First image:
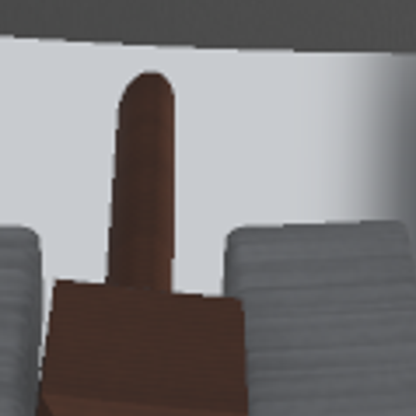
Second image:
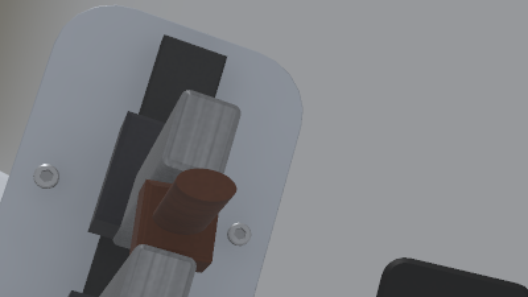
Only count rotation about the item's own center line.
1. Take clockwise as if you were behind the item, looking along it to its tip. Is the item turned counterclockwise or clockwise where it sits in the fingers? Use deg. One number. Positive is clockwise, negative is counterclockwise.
8
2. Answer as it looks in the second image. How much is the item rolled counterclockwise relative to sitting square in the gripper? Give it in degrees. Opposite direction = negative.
8
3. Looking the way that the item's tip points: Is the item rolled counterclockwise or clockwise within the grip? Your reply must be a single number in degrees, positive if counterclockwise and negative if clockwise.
-8
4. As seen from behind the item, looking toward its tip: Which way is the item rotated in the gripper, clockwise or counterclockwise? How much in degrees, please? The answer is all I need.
Clockwise, 8 deg
